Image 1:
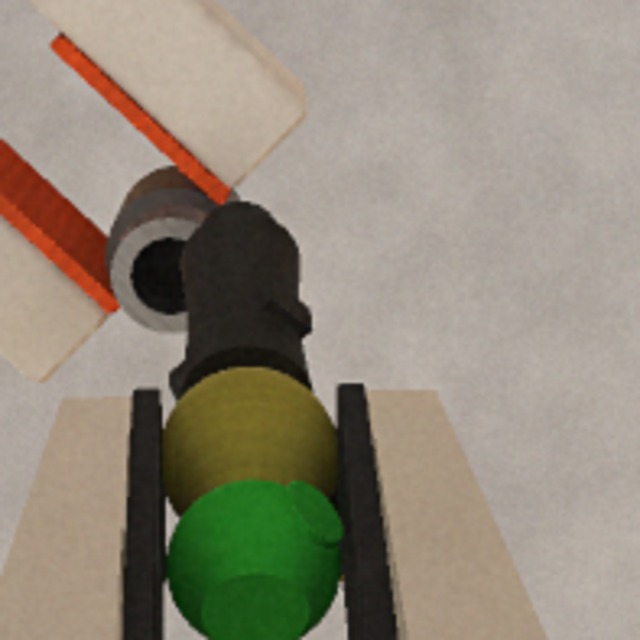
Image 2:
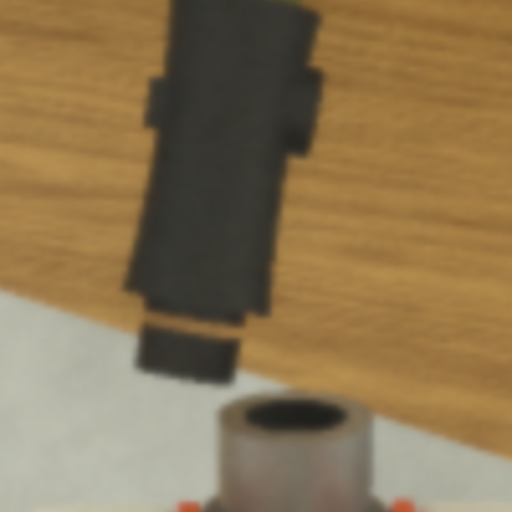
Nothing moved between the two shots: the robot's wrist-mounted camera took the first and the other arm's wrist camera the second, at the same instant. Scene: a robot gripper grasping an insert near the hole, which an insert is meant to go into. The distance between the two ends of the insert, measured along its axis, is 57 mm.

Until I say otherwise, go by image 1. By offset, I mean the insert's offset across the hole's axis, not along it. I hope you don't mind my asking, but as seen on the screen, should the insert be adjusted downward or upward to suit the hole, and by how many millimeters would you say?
Downward, 5.4 mm

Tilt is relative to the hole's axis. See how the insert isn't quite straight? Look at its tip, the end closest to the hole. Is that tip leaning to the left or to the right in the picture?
Left

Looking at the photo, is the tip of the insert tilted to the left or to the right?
To the left.

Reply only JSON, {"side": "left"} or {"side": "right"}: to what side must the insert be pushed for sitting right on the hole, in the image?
{"side": "left"}

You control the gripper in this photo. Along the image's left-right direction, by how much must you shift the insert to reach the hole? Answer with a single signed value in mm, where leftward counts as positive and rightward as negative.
+7.4 mm

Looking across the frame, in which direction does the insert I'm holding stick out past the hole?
To the right.

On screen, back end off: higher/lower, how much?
Lower, 17°

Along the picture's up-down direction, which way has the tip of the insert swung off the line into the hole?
Upward
